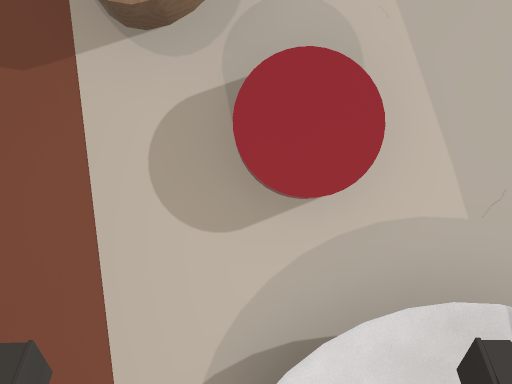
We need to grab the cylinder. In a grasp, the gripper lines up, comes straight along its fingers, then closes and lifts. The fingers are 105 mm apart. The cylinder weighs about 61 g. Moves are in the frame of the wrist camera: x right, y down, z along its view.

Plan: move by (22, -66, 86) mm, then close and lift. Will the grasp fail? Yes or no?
No

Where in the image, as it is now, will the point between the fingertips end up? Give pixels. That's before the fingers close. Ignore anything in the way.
(307, 132)

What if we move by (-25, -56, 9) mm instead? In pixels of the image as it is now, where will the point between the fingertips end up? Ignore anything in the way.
(162, 135)

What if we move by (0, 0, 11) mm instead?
(254, 341)

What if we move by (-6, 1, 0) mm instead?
(230, 357)
